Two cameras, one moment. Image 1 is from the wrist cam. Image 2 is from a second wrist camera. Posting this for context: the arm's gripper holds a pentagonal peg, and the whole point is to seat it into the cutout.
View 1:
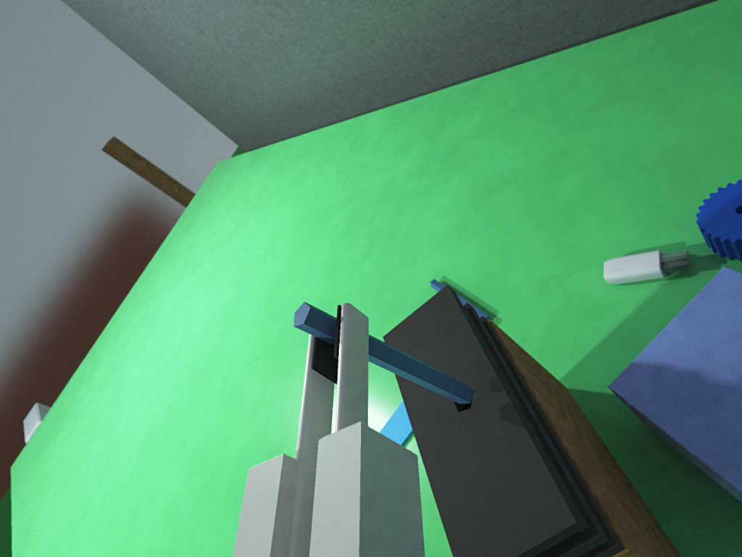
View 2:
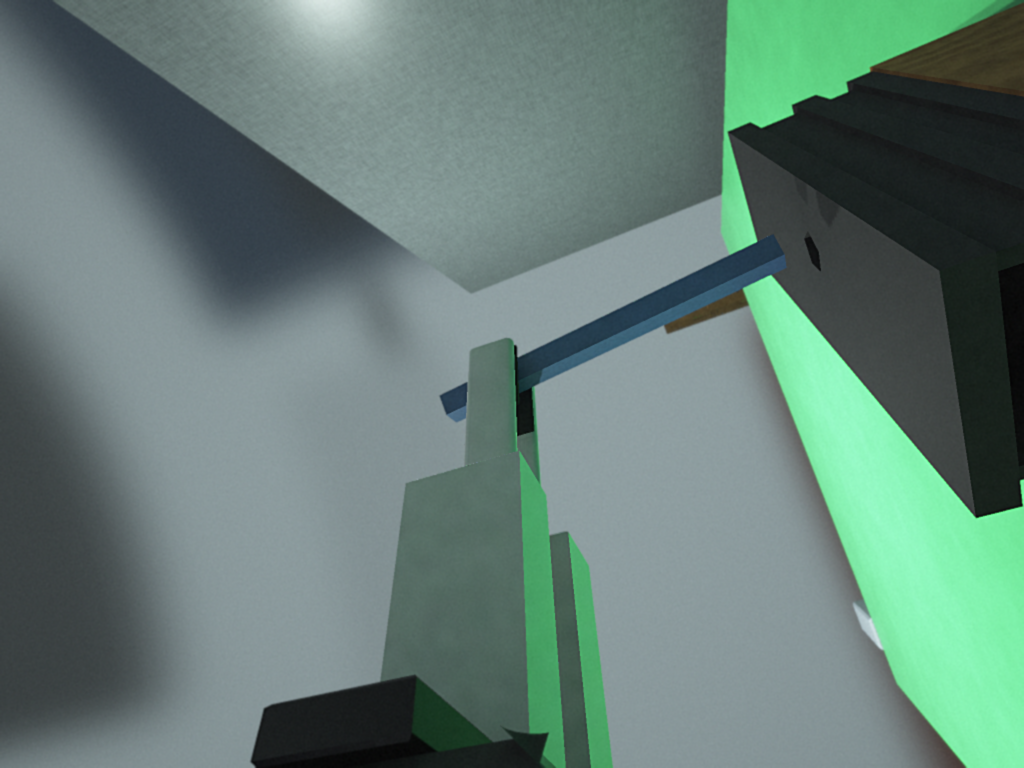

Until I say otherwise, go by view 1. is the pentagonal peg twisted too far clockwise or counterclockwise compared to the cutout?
clockwise
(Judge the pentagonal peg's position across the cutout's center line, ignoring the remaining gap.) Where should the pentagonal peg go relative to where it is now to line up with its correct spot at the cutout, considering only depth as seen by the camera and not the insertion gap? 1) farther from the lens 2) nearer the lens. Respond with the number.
1
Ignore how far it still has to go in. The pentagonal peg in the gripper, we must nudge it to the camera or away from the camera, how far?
Away from the camera, 6 mm.
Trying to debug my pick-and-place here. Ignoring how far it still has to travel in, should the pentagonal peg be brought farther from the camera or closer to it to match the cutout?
Farther
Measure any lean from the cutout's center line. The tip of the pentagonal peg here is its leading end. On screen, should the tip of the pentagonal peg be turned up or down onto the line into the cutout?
down
